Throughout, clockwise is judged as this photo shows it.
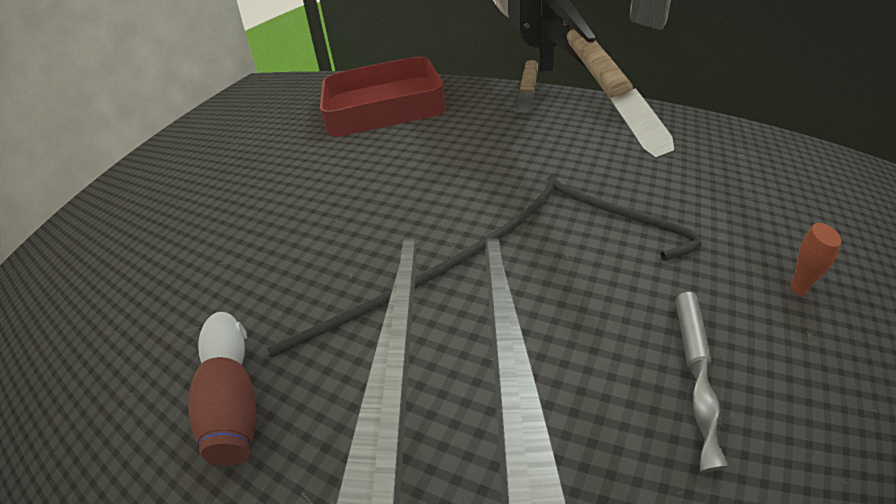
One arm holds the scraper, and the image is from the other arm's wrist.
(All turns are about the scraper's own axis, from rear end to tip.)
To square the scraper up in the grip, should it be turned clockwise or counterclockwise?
clockwise
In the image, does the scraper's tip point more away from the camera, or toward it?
toward
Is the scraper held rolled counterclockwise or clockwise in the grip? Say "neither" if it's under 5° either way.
counterclockwise
